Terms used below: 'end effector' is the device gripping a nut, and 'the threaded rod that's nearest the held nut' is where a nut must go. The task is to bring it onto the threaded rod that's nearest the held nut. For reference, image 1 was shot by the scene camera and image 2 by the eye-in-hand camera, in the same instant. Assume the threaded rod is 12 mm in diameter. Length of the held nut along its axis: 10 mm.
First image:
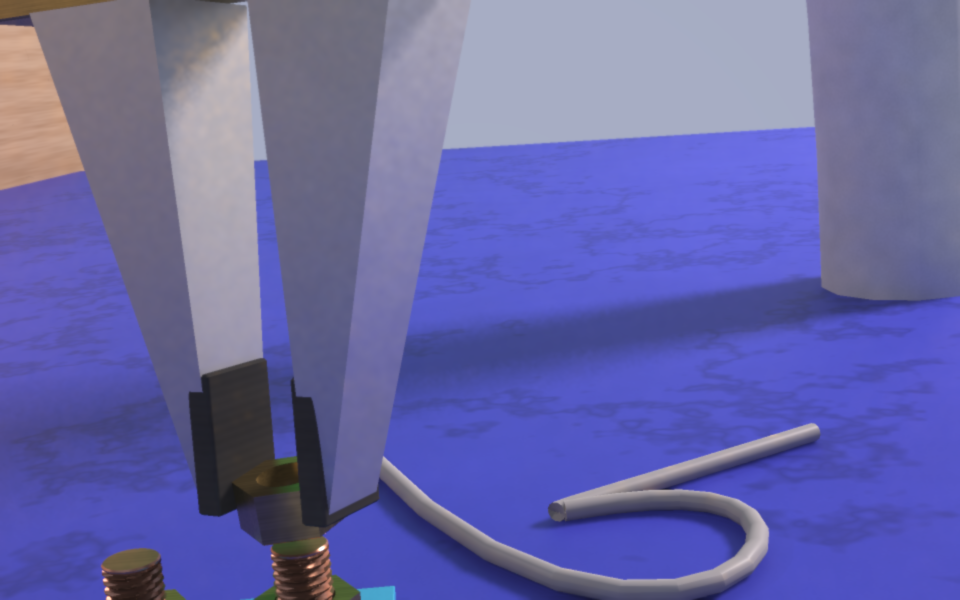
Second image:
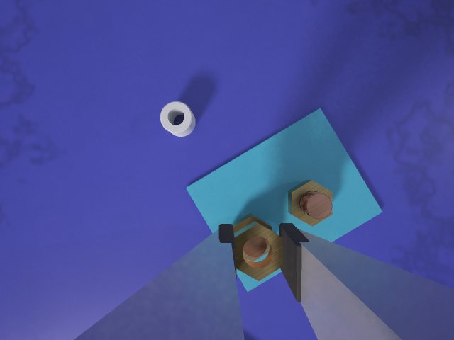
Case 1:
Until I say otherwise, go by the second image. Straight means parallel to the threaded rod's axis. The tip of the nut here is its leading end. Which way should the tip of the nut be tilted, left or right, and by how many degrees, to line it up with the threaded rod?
Right, 2 degrees
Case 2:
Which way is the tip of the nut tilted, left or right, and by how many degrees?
Left, 2 degrees
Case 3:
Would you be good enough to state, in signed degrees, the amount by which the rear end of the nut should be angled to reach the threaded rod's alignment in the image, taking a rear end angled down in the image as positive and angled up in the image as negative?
+4°
